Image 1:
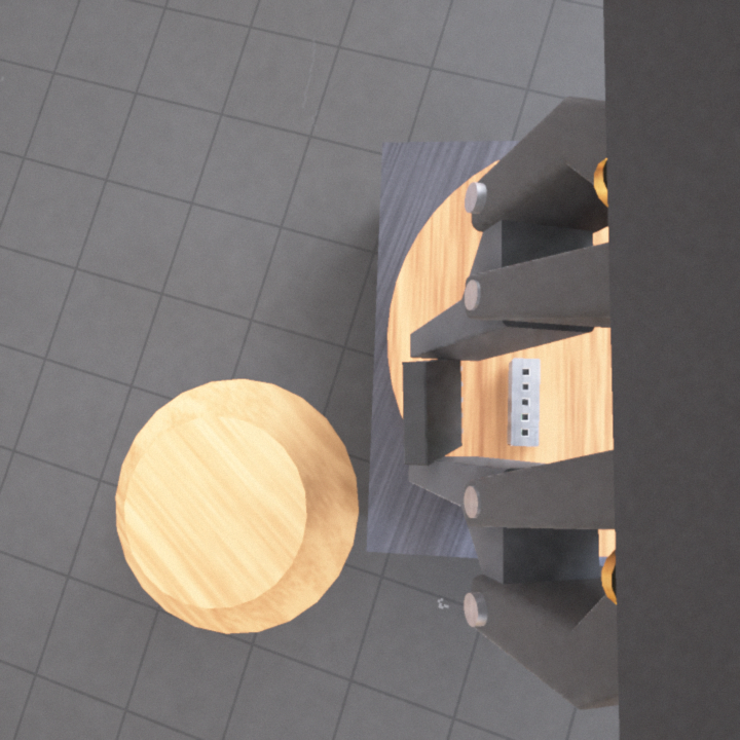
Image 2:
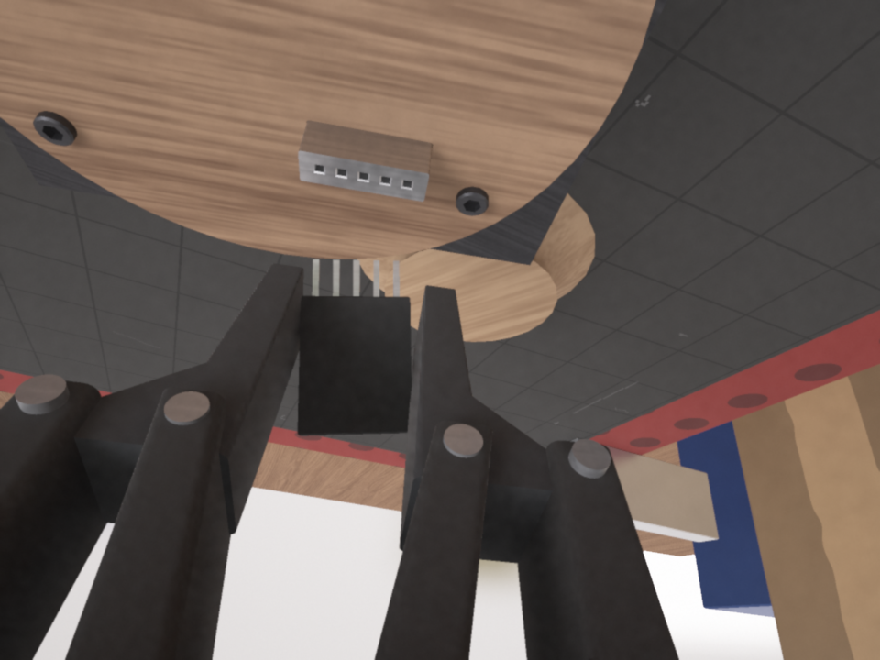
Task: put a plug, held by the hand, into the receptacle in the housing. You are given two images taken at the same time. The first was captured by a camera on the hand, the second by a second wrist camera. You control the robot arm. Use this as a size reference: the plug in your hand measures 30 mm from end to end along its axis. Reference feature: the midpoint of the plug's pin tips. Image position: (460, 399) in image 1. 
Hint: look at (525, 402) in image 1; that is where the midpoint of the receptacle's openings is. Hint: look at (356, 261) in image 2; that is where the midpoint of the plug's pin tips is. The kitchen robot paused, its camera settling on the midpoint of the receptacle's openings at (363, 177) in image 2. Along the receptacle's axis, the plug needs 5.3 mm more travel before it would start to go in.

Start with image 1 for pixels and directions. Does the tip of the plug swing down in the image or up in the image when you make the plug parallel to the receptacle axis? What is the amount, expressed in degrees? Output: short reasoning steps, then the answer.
Tip at (460, 399)
30 mm back along its center line: (414, 413)
If it were straight, that would be at (468, 390)
The difference has a component of 22.9 px down in the image
At about 5.67 px/mm, that's 22.9 / 5.67 = 4.0 mm
Its tail end leans asin(4.0 / 30) = 8° that way, so its tip points up in the image
Final answer: 8° down
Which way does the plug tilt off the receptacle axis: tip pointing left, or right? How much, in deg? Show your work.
Tip at (460, 399)
30 mm back along its center line: (414, 413)
If it were straight, that would be at (468, 390)
The difference has a component of 53.4 px left
At about 5.71 px/mm, that's 53.4 / 5.71 = 9.4 mm
Its tail end leans asin(9.4 / 30) = 18° that way, so its tip points right
Final answer: 18° right
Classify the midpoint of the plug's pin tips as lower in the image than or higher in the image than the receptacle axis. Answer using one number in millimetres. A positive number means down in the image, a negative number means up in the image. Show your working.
Tip at (460, 399), receptacle at (525, 402)
Gap along the axis ≈ 5.3 mm
Pushed straight in, it lands at (459, 400)
Its miss has a component of 1.6 px up in the image
Scale that way ≈ 4.3 px/mm
Offset = 1.6 / 4.3 = 0.4 mm
Final answer: -0.4
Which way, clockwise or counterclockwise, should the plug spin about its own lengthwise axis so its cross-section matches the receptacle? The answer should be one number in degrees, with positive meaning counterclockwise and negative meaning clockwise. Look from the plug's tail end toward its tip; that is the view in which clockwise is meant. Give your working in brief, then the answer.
Across its tip, its midline runs from (460, 366) to (461, 432)
Matched to the receptacle, that would run from (461, 366) to (460, 432)
So it's rolled about 1° counterclockwise
Final answer: -1
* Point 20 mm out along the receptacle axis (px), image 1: (541, 396)
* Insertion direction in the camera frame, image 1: [0.10, 0.09, 0.99]
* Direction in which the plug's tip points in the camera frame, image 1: [0.41, -0.05, 0.91]
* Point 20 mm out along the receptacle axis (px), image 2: (343, 279)
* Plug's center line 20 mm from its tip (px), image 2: (356, 373)
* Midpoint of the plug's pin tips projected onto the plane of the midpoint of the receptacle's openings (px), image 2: (360, 237)
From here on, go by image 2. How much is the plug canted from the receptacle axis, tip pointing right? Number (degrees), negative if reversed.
-10
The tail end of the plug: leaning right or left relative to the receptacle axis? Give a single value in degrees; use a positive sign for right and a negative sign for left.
+10
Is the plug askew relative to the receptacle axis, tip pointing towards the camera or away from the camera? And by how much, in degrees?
17° towards
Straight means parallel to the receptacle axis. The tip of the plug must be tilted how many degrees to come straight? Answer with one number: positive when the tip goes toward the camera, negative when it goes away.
-17°
